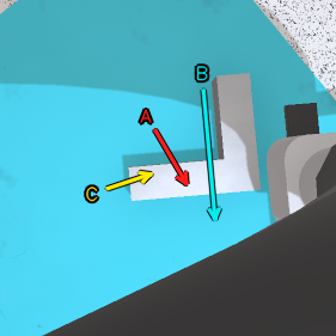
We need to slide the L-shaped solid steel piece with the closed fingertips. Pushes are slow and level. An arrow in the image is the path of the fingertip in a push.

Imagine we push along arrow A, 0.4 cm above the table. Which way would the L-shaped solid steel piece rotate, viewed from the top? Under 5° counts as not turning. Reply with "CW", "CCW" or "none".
CCW
